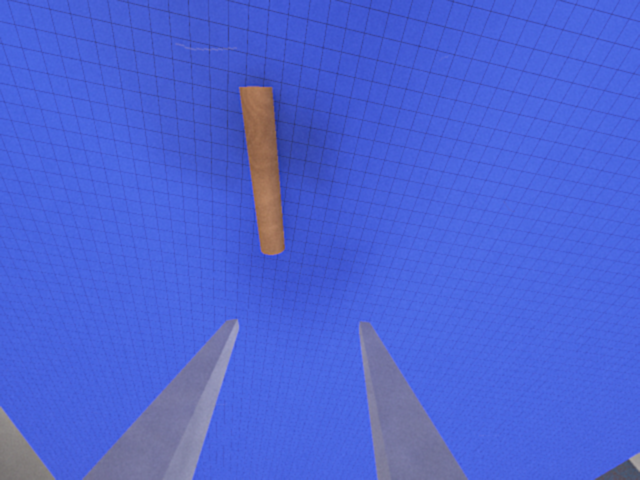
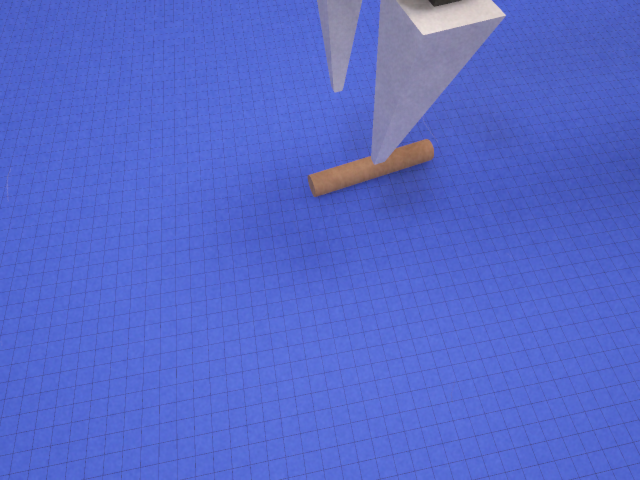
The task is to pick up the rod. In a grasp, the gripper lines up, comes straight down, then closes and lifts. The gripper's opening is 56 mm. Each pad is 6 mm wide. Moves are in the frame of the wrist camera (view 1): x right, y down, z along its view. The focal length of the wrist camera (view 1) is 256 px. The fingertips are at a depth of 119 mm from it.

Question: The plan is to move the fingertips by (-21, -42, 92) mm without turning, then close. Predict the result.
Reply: It's held firmly, and lifts cleanly.

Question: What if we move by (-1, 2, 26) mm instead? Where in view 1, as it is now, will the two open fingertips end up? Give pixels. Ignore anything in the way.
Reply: (252, 311) and (350, 313)

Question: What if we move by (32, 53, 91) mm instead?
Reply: (312, 352) and (380, 353)
